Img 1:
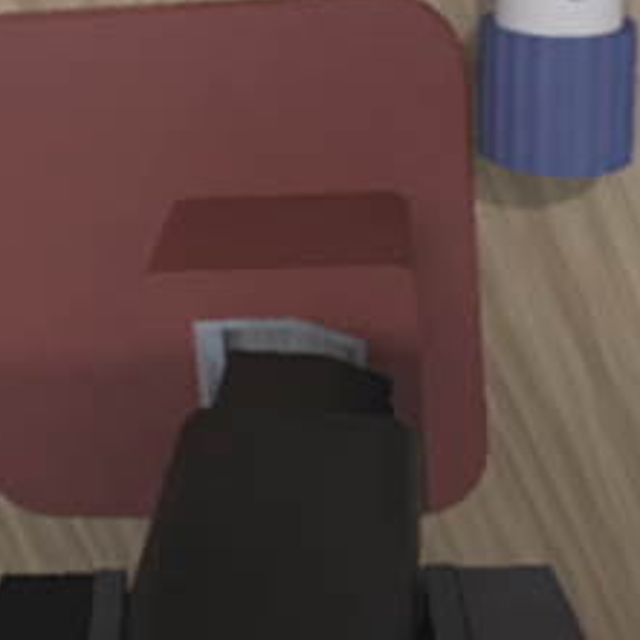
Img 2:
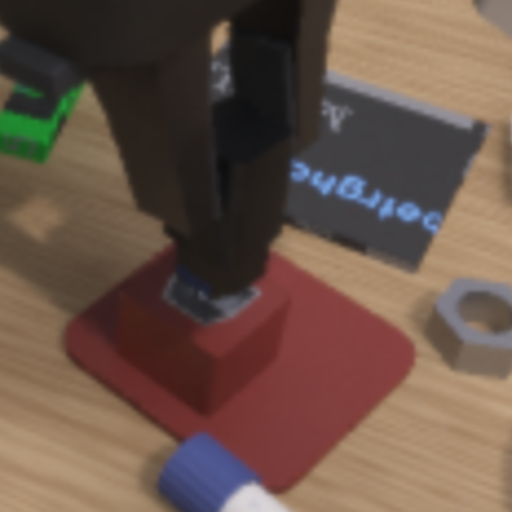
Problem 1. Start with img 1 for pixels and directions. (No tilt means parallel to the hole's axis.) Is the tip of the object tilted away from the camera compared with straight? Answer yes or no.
no

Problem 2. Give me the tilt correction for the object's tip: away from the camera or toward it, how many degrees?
Away from the camera, 4°

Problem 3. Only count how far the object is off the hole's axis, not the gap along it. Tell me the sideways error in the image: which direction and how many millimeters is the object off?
Right, 2.8 mm

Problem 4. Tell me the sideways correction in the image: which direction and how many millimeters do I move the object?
Left, 2.8 mm

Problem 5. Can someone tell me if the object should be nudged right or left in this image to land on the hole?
It should be nudged left.

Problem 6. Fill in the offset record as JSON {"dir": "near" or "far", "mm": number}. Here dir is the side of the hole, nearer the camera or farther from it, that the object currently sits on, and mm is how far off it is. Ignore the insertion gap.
{"dir": "near", "mm": 3.7}

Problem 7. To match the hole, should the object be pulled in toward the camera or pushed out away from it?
Pushed out

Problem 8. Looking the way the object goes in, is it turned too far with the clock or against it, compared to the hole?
With it

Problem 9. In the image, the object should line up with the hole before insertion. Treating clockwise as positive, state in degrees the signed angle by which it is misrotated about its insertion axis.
+3°

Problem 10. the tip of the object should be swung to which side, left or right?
left
